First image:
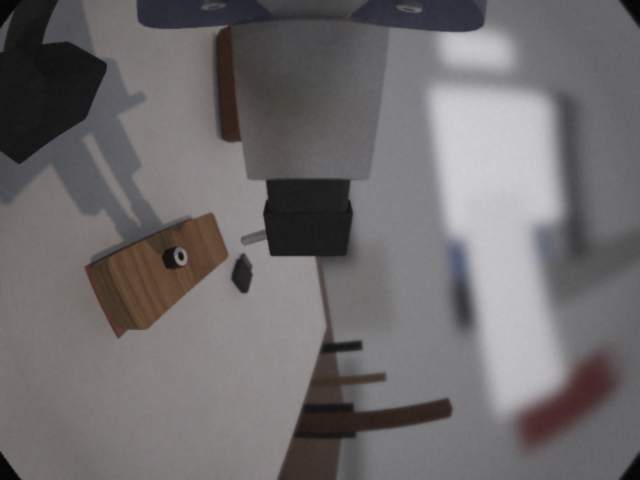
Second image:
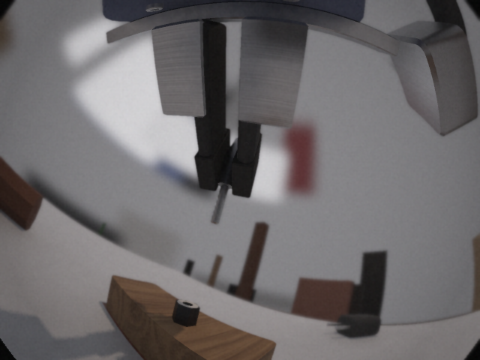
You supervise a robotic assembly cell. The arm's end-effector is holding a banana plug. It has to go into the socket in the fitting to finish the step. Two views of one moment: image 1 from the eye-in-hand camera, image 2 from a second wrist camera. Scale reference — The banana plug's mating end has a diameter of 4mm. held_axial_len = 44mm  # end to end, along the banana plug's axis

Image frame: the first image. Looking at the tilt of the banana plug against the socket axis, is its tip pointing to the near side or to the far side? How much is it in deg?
3° to the far side
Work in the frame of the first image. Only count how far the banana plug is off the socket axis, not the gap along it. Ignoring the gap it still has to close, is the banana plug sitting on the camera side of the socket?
Yes
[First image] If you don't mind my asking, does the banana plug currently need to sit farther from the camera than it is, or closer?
farther
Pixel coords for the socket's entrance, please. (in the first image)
(180, 256)
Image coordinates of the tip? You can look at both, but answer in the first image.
(242, 241)
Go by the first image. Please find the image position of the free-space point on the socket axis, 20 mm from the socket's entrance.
(211, 247)
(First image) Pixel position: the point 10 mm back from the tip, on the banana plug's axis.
(263, 234)
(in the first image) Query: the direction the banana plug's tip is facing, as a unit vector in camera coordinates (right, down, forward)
[-0.94, 0.25, 0.23]
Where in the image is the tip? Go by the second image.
(214, 223)
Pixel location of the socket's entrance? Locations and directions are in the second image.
(187, 303)
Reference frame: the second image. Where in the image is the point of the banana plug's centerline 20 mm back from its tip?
(226, 182)
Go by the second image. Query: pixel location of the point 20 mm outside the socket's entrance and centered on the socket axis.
(198, 260)
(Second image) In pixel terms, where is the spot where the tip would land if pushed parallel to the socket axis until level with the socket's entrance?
(192, 305)
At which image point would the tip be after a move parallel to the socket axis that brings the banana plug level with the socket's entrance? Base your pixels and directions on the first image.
(178, 259)
